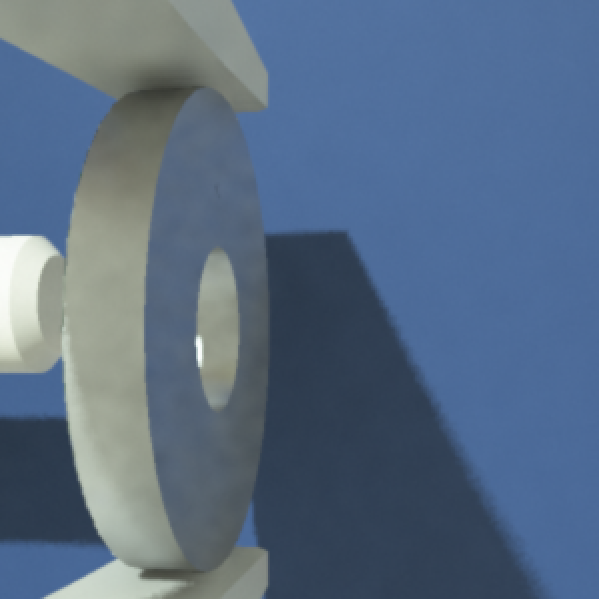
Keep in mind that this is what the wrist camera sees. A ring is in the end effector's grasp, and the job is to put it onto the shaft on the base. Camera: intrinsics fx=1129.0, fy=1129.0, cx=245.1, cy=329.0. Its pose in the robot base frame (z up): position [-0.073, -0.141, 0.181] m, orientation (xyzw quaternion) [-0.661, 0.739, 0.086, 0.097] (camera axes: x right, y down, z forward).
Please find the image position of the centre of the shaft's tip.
(58, 303)
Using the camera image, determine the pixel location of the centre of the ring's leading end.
(151, 329)
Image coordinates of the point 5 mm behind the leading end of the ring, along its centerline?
(198, 329)
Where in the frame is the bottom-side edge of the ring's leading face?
(152, 562)
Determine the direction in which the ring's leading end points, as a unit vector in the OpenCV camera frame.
[-0.97, 0.00, 0.23]
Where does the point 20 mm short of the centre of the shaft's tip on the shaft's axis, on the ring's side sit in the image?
(247, 299)
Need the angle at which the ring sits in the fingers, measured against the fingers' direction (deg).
90 degrees
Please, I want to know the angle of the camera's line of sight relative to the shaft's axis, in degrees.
66 degrees
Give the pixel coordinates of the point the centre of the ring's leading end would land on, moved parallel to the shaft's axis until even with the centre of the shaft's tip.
(68, 330)
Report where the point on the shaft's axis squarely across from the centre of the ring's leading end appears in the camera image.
(142, 302)
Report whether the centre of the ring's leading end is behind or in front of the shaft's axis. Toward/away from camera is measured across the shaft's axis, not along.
Behind
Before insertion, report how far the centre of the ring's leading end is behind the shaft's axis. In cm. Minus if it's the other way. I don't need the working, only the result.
0.23
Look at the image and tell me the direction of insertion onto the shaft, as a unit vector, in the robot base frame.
[0.10, 1.00, 0.00]
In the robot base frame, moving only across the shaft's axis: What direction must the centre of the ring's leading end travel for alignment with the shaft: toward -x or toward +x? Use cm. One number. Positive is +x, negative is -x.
0.27
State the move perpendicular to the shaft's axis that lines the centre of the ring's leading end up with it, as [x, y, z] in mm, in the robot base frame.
[2.7, -0.3, 2.4]
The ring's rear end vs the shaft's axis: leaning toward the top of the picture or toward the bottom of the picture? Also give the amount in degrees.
Down, 1 degree
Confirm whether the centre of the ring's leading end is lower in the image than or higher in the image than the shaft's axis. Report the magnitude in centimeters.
Lower, 0.28 cm
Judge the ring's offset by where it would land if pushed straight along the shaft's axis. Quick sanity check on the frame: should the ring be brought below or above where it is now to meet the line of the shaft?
Above
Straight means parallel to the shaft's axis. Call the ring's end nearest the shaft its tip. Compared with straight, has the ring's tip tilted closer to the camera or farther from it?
Closer to the camera.
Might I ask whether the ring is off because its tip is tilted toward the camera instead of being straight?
Yes
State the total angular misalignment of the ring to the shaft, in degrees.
2 degrees
